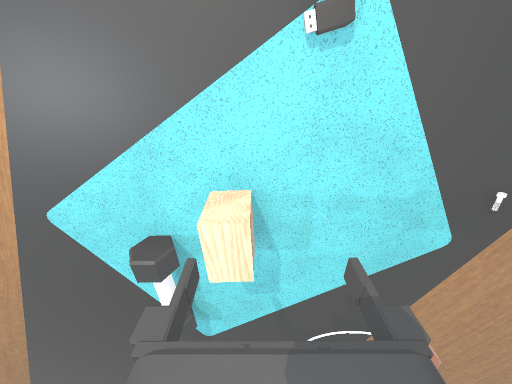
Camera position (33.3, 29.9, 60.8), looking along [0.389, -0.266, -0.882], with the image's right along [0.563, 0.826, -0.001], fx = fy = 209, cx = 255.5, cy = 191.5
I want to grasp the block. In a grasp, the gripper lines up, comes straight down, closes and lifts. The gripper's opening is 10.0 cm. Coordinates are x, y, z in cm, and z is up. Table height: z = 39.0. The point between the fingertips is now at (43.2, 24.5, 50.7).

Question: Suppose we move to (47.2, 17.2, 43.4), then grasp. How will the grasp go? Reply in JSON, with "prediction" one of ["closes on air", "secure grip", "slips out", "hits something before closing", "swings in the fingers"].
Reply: {"prediction": "secure grip"}

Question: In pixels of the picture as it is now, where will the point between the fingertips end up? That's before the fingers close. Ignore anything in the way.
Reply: (232, 263)

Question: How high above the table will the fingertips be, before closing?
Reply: 4.4 cm

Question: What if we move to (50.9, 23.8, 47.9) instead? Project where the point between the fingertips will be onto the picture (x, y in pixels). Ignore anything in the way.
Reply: (307, 295)

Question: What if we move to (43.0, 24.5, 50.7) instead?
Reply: (270, 266)

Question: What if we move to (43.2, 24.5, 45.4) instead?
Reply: (268, 221)

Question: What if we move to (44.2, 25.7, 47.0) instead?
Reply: (288, 234)

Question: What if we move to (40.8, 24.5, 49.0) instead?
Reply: (252, 228)

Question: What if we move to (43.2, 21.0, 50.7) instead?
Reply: (231, 286)
